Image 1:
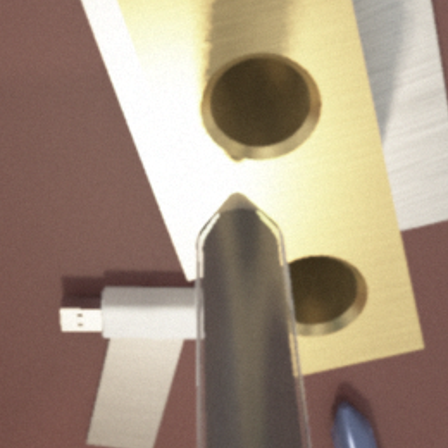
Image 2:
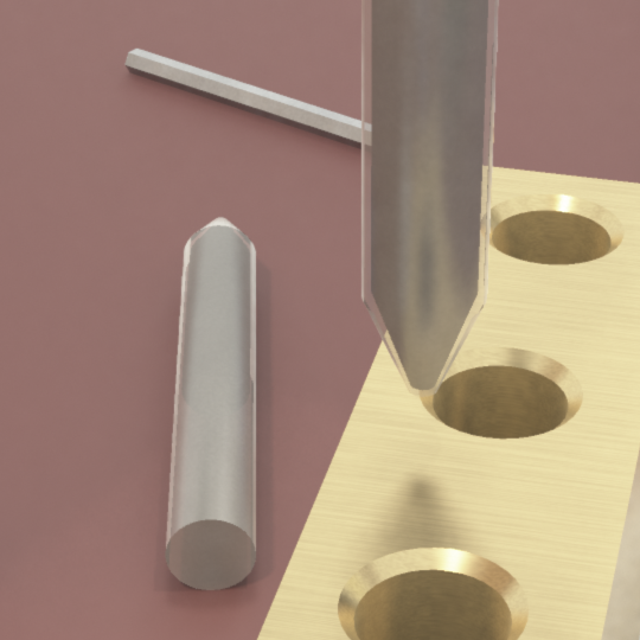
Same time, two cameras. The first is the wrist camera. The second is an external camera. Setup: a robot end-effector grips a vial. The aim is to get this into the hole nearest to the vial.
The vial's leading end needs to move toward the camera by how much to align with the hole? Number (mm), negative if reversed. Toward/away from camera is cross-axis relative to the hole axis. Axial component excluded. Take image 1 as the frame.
14
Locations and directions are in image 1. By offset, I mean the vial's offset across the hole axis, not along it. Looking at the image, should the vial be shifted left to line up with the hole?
No
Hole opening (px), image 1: [260, 108]
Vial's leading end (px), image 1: [237, 200]
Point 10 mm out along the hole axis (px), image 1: [264, 137]
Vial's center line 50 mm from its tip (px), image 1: [250, 395]
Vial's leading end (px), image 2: [422, 388]
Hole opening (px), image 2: [501, 391]
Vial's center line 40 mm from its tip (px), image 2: [428, 100]
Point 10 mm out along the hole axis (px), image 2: [503, 327]
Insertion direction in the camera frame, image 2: [-0.04, 0.84, 0.55]
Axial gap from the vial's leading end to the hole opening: 8 mm
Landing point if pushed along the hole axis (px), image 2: [421, 437]
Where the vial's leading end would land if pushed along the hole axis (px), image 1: [235, 177]
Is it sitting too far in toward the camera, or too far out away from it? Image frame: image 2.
Too far in toward the camera
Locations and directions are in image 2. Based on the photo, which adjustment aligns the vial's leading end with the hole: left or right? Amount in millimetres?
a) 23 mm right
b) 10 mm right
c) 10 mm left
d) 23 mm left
b
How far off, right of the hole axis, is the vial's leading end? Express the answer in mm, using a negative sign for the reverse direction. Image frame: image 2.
-10
